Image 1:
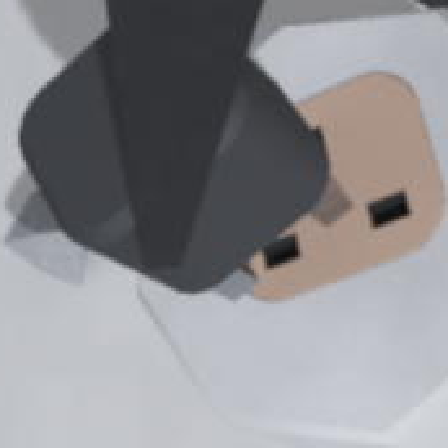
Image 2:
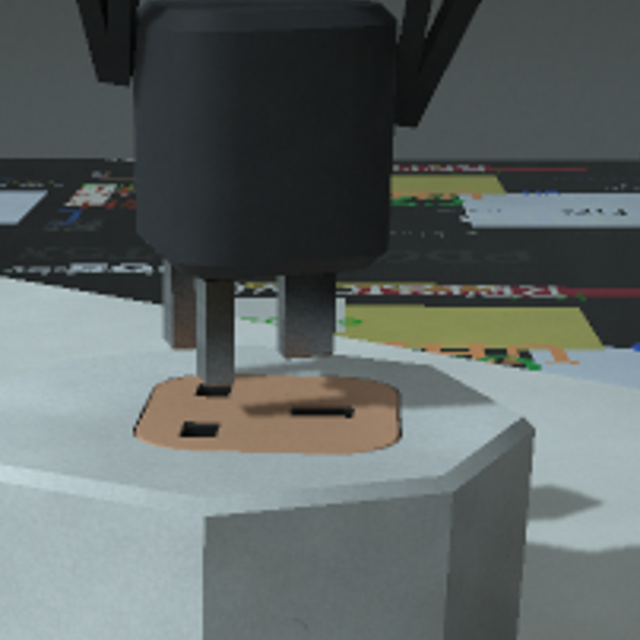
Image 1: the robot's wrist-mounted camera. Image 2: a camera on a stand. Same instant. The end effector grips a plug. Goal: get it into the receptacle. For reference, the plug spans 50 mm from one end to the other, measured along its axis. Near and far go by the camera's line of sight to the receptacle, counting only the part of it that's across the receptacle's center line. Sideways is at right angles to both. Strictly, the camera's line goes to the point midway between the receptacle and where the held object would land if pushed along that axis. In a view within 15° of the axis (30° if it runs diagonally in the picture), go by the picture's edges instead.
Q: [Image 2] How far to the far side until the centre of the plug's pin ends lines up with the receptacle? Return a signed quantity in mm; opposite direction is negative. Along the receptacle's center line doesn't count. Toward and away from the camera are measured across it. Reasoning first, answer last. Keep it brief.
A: Image 2: tip at (257, 358), receptacle at (271, 410)
Image 1: tip at (264, 210), receptacle at (322, 185)
Let g be the gap along the axis, d the offset away from image 2's camera, and s the offset to the right in image 2
s ≈ -2.1 mm
In image 2 it looks 7.8 mm out along the axis: 0.97 g + 0.26 d = 7.8
In image 1 it looks 10.0 mm across the axis (down is positive): 0.85 d - 0.52 s = 10.0
Solving: g = 5.2 mm, d = 10.5 mm
Answer: -10.5
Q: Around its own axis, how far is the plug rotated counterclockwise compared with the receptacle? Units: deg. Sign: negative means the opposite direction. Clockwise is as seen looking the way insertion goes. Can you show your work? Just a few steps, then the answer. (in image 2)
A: Across its tip, its midline runs from (184, 364) to (330, 353)
Matched to the receptacle, that would run from (182, 358) to (333, 359)
So it's rolled about 19° counterclockwise
Answer: +19
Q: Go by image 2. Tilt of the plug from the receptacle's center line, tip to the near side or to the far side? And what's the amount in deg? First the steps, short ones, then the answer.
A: If it were straight, the plug would be seen about 77° from end-on
It's seen about 76° from end-on
Its back end leans 77 - 76 = 1° to the near side, so its tip points to the far side
Answer: far side, 1 deg
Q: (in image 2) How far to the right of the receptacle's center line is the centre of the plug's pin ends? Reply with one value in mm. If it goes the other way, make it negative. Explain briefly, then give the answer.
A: Tip at (257, 358), receptacle at (271, 410)
Gap along the axis ≈ 5.3 mm
Pushed straight in, it lands at (257, 392)
Its miss has a component of 14.2 px left
Scale that way ≈ 6.66 px/mm
Offset = 14.2 / 6.66 = 2.1 mm
Answer: -2.1
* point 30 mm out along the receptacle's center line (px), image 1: (246, 130)
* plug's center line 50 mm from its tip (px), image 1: (119, 114)
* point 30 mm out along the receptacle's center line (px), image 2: (275, 201)
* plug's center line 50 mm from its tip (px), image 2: (260, 4)
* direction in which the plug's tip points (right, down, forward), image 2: [0.02, 0.90, 0.43]
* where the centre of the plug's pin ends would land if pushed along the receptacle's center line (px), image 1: (277, 218)
